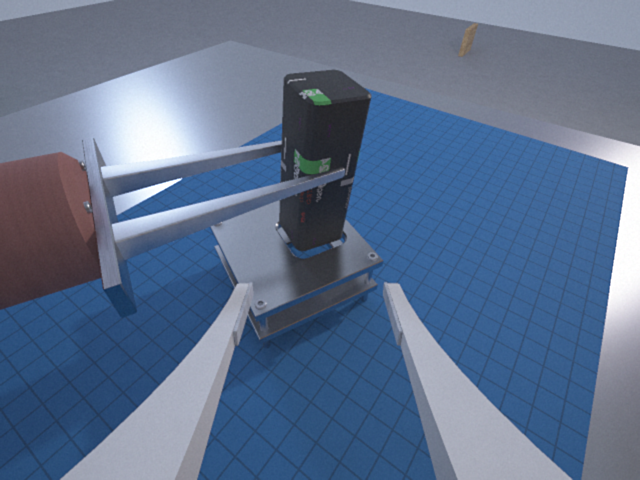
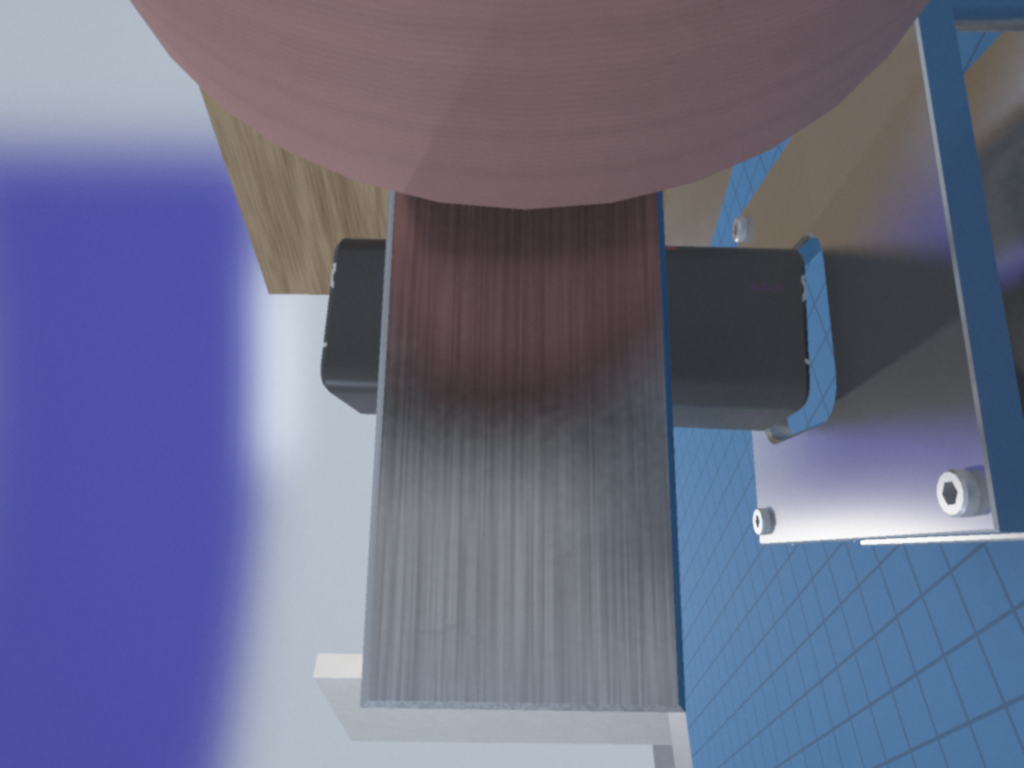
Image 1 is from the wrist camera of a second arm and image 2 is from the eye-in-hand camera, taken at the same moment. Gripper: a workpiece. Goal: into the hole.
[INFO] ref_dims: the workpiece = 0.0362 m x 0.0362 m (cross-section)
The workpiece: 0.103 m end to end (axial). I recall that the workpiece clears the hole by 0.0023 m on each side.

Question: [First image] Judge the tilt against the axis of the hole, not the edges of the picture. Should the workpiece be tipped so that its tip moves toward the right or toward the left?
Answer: Its tip should move toward the right.

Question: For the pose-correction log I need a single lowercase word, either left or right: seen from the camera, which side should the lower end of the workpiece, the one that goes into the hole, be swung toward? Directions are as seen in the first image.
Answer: right
